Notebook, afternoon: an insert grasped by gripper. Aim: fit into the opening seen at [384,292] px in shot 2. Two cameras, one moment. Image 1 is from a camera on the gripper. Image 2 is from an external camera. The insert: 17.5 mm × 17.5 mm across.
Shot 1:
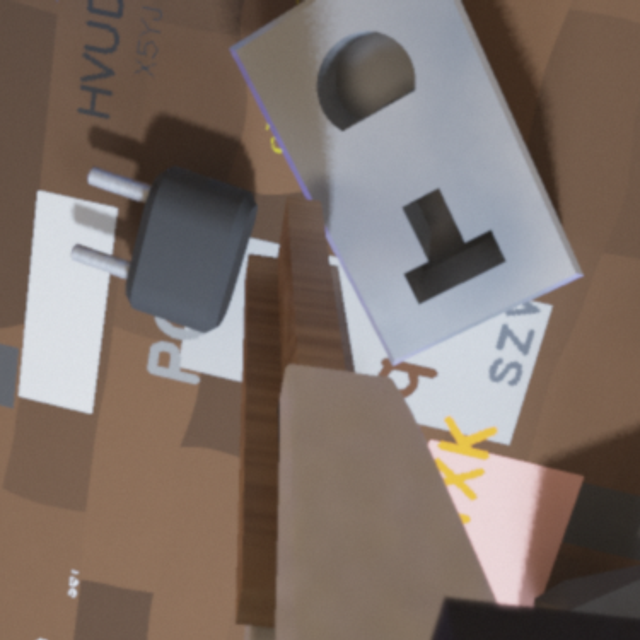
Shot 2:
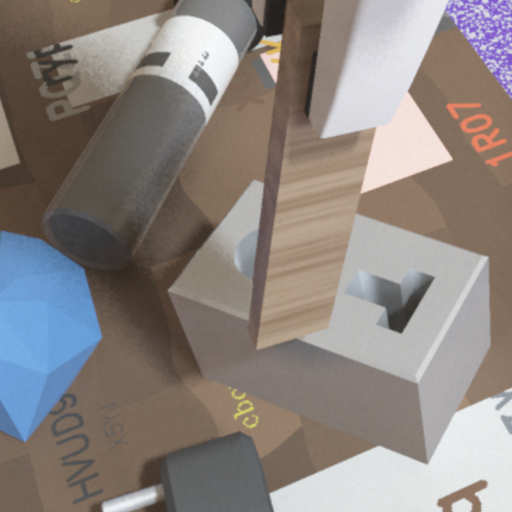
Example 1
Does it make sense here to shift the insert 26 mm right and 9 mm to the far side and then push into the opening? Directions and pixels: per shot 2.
Not yet. Tilt the insert's tail end 14 degrees left and 7 degrees to the far side, pivoting on its tip. Twist it 39 degrees counterclockwise, as seen from its tail end. Then make that move, and slide it straight in.
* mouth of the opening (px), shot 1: (441, 241)
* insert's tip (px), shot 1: (296, 243)
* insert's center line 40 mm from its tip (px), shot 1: (303, 337)
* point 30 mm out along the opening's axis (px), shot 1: (438, 270)
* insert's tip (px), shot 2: (278, 308)
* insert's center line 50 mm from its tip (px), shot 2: (300, 173)
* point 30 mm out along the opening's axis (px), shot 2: (372, 214)
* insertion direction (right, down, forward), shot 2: [0.01, 0.61, 0.79]
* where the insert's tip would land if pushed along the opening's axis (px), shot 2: (289, 344)
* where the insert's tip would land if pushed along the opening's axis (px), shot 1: (306, 230)
